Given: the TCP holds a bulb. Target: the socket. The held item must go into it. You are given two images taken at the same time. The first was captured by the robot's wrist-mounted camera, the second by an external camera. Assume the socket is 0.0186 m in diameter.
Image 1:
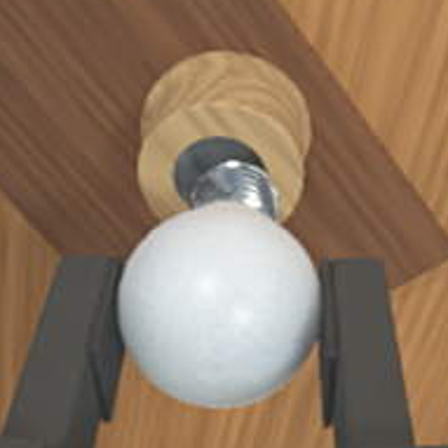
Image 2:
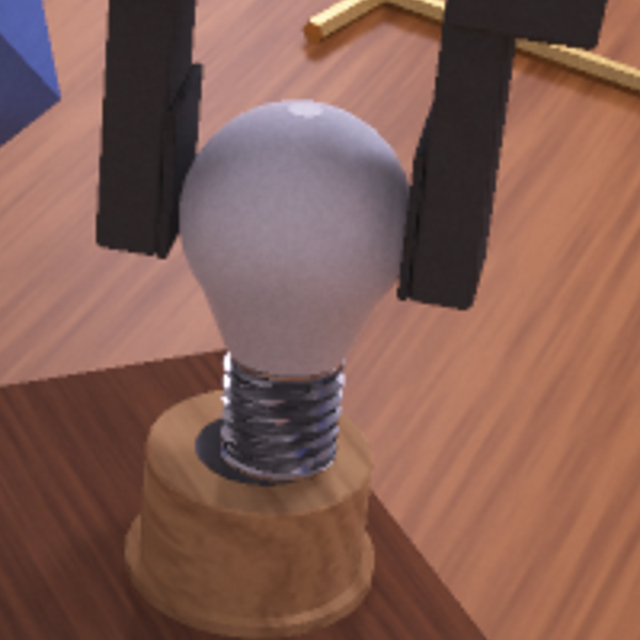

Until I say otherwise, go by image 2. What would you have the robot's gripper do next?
Swing the bulb's rear end 5 degrees closer to the camera, pivoting on its leading end. Shift the bulb 2.6 mm left and 4.0 mm farther from the camera. Then slide it straight in.
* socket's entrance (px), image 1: [220, 178]
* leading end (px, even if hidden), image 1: [236, 198]
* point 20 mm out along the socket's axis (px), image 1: [212, 238]
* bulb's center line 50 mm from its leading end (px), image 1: [212, 360]
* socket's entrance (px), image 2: [259, 448]
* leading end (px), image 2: [277, 455]
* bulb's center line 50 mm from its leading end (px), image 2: [304, 127]
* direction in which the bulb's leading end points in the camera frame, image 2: [-0.09, 0.89, 0.44]
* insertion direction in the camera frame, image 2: [-0.10, 0.85, 0.52]
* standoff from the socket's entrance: 1.8 mm
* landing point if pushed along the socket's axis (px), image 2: [276, 465]
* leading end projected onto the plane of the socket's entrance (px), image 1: [236, 193]
